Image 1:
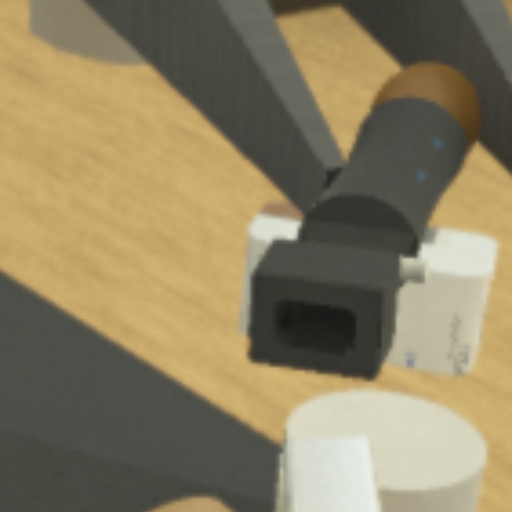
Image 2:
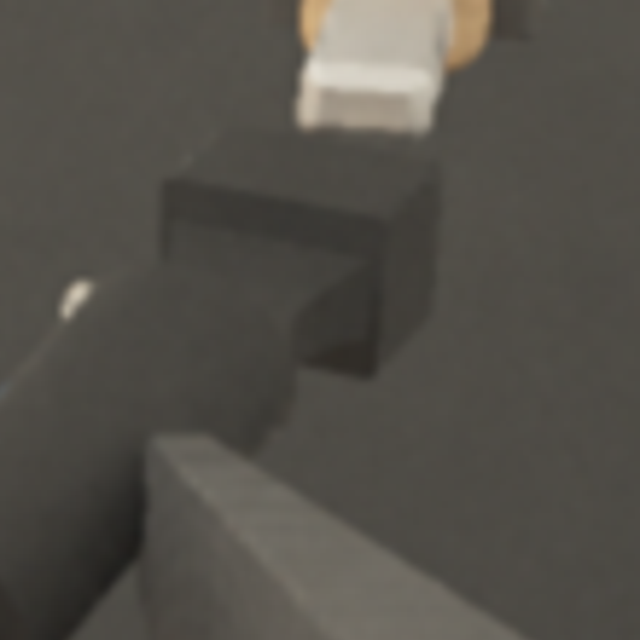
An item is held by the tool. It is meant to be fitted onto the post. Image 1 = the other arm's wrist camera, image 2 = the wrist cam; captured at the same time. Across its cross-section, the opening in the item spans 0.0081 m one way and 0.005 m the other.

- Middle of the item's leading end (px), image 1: (314, 327)
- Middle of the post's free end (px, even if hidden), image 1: (326, 451)
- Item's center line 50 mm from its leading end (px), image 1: (414, 141)
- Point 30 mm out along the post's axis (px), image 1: (308, 274)
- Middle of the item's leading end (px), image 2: (329, 219)
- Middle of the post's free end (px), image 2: (363, 108)
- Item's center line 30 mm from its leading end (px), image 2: (88, 455)
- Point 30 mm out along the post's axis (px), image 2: (309, 282)
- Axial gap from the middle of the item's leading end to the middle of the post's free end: 20.2 mm
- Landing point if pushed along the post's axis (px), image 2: (363, 107)
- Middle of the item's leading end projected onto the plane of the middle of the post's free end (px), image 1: (326, 450)

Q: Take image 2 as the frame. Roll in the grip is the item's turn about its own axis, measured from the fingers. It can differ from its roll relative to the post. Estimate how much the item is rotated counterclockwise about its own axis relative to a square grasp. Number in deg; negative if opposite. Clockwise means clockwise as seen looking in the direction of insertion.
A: 4

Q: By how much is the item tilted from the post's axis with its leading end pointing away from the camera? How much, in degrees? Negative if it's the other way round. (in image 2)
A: -9

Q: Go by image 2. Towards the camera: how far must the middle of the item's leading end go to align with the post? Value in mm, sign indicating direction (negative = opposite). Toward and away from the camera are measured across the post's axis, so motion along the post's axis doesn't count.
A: 0.0
